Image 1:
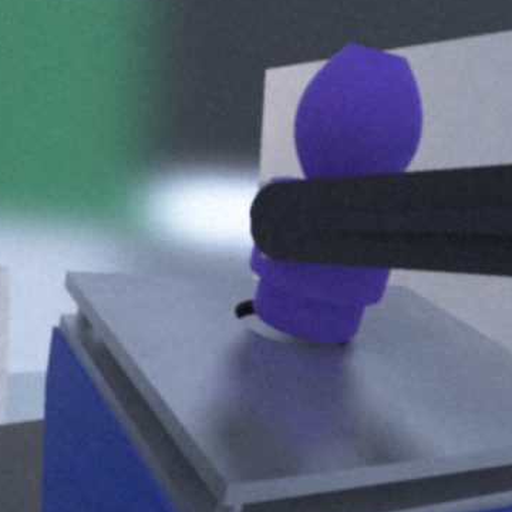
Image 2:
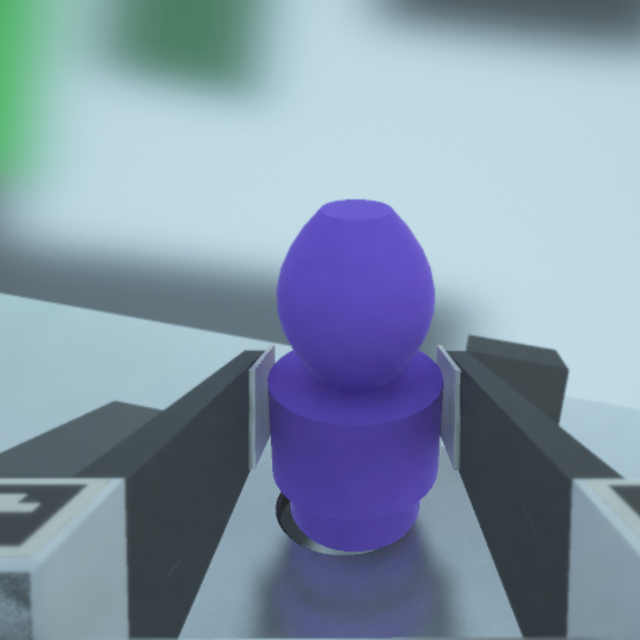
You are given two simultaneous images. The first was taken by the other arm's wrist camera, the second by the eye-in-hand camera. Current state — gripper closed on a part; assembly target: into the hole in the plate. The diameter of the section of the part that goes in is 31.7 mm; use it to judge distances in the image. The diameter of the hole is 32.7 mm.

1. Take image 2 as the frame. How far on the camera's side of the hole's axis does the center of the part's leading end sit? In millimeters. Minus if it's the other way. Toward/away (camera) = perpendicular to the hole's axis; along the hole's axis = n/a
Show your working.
Image 2: tip at (355, 507), hole at (345, 504)
Image 1: tip at (304, 320), hole at (292, 322)
Let g be the gap along the axis, d the offset away from image 2's camera, and s the offset to the right in image 2
s ≈ 2.5 mm
In image 2 it looks -0.7 mm out along the axis: 0.77 g + 0.64 d - 0.01 s = -0.7
In image 1 it looks 3.3 mm across the axis (right is positive): -0.9 d + 0.43 s = 3.3
Solving: g = 1.2 mm, d = -2.5 mm
So: +2.5

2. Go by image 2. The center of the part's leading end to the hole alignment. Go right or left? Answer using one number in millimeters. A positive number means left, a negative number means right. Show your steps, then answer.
Tip at (355, 507), hole at (345, 504)
Gap along the axis ≈ 1.1 mm
Pushed straight in, it lands at (355, 511)
Its miss has a component of 10.2 px right
Scale that way ≈ 4.02 px/mm
Offset = 10.2 / 4.02 = 2.5 mm
So: +2.5
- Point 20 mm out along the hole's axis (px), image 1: (309, 258)
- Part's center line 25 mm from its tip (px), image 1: (326, 239)
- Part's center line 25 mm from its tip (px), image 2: (355, 421)
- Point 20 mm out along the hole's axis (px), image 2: (344, 437)
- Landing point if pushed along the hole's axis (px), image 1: (303, 324)

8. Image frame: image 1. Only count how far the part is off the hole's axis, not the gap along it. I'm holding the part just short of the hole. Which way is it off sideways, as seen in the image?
Right.

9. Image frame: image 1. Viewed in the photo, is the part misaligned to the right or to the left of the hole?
Right
